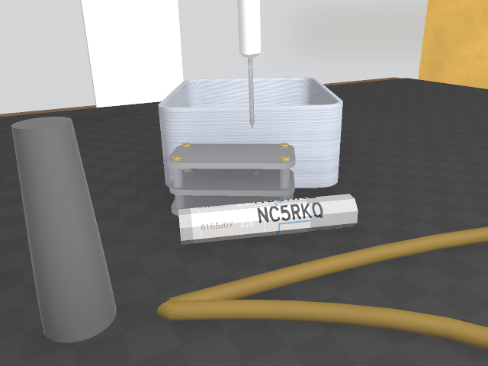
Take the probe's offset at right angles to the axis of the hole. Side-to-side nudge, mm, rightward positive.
2.0 mm
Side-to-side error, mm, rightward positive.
-2.0 mm
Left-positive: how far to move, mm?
-2.0 mm
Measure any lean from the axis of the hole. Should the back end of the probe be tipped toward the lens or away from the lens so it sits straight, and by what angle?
Away from the lens, 7°
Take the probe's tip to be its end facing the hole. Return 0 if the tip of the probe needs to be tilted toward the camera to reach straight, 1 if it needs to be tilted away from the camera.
0
